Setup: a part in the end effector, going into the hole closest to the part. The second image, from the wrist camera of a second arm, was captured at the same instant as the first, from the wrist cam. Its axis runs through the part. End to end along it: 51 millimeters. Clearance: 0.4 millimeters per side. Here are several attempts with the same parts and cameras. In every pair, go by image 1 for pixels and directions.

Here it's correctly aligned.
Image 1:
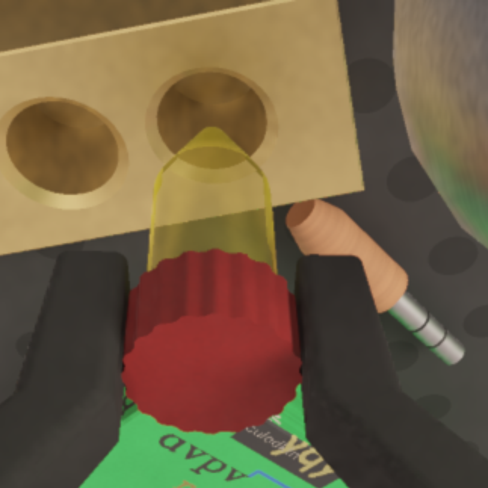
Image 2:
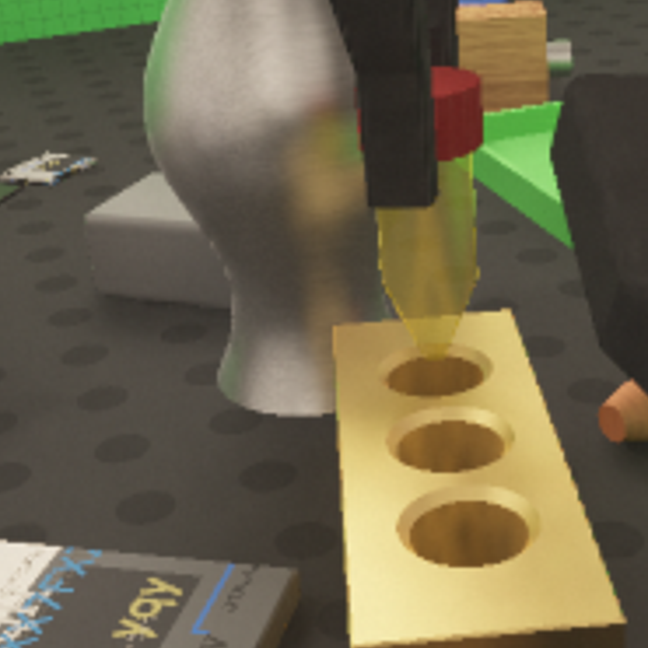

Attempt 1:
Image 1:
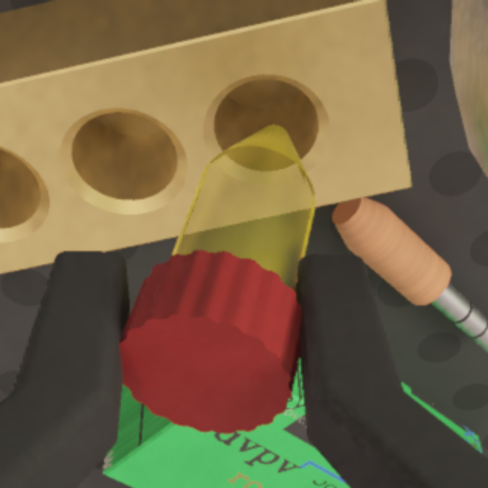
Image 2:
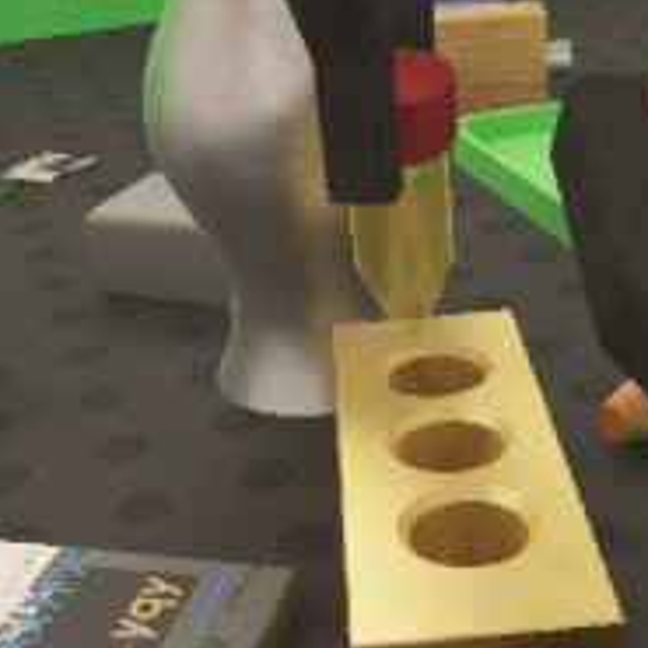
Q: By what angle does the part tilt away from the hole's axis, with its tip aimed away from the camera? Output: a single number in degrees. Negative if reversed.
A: 0
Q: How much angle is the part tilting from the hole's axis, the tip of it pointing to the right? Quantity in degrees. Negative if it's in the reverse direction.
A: +13
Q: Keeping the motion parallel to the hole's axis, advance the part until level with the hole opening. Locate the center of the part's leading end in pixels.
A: (273, 110)
